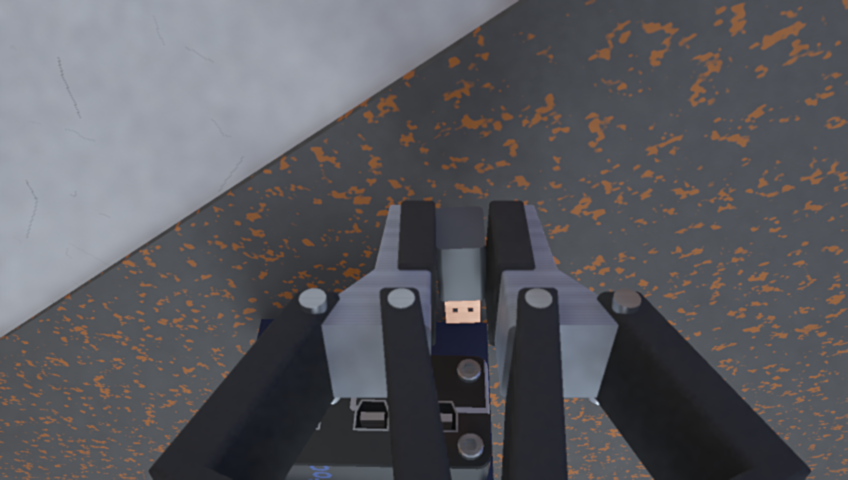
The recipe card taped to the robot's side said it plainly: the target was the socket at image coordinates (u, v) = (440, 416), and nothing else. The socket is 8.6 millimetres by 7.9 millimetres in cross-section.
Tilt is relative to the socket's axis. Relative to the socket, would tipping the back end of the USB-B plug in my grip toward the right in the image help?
Yes

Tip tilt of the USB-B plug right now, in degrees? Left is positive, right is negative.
-3°

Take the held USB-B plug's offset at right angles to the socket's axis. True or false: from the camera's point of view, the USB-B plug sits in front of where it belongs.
False

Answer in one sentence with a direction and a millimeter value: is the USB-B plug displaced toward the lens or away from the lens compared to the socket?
It is displaced 12.5 mm away from the lens.

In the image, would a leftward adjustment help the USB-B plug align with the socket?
Yes

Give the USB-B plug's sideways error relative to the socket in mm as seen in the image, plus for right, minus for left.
+4.4 mm
